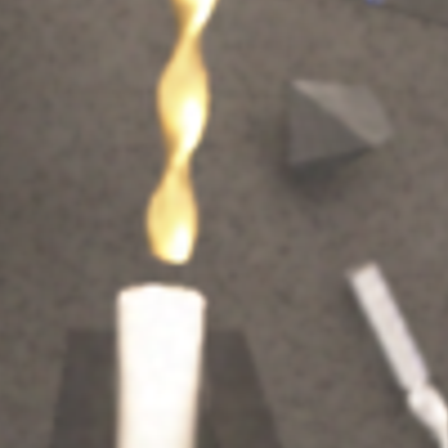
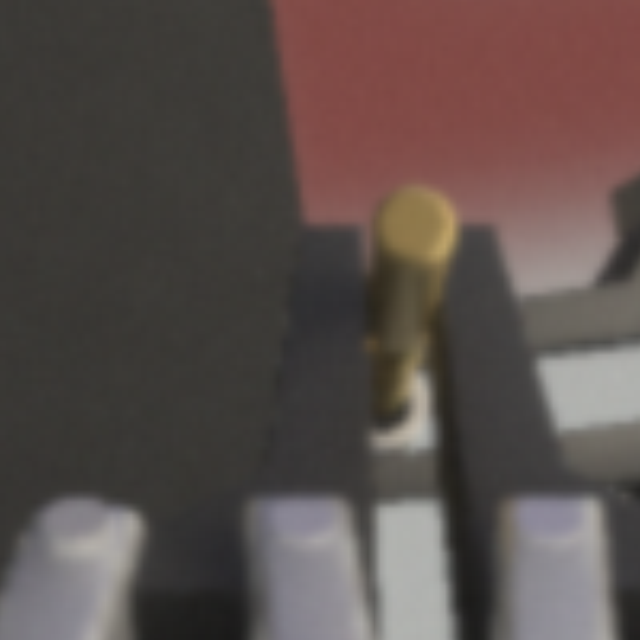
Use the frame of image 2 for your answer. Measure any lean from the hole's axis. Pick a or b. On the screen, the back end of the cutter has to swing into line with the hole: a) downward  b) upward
a
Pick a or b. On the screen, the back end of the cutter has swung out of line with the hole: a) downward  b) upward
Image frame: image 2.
b
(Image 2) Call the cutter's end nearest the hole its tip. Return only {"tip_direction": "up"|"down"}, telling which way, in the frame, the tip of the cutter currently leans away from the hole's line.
{"tip_direction": "down"}
